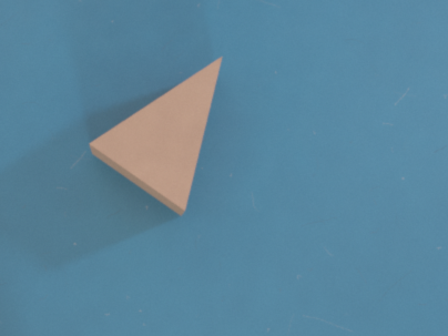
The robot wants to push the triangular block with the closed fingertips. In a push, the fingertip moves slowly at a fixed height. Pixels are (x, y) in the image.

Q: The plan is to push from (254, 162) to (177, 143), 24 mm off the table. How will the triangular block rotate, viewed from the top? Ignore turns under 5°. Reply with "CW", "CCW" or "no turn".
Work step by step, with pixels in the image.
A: In the image, it goes mostly left.
The center of mass is at (164, 141).
The push's line passes through the center of mass.
Pushing left, through the center of mass, slides it with almost no turn.
Answer: no turn
